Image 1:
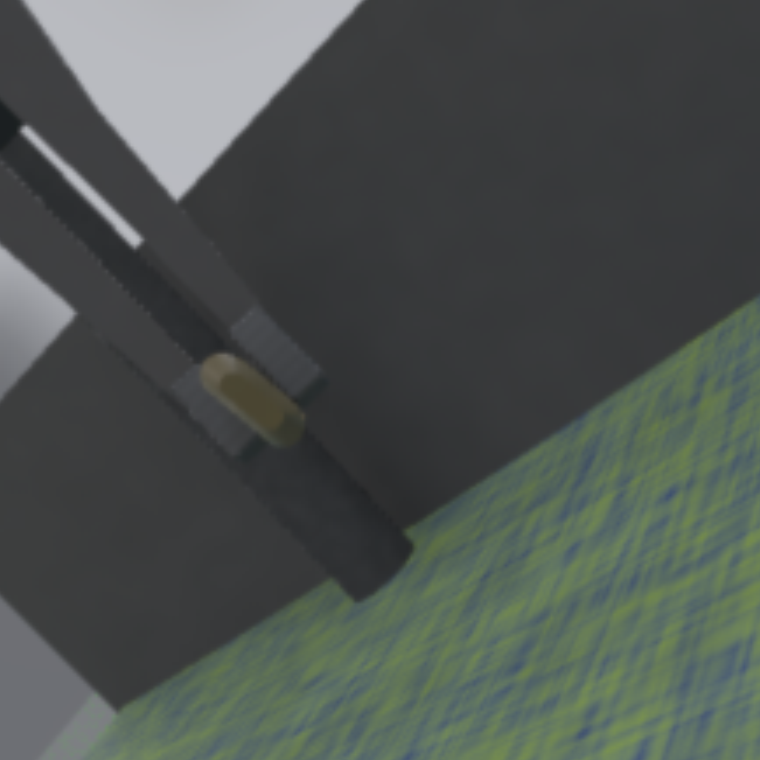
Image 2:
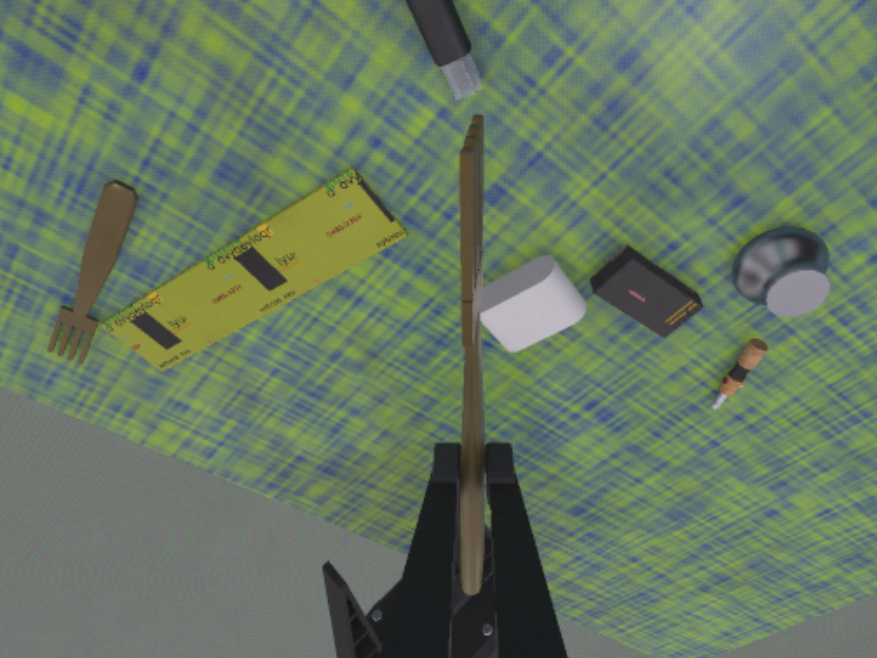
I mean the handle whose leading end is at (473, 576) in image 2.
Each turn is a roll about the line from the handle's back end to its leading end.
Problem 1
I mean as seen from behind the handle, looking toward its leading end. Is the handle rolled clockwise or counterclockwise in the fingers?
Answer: clockwise
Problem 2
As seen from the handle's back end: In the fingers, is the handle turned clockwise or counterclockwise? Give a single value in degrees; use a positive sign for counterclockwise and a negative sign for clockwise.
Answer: -7
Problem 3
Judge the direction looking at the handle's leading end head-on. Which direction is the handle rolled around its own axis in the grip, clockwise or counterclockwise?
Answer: counterclockwise
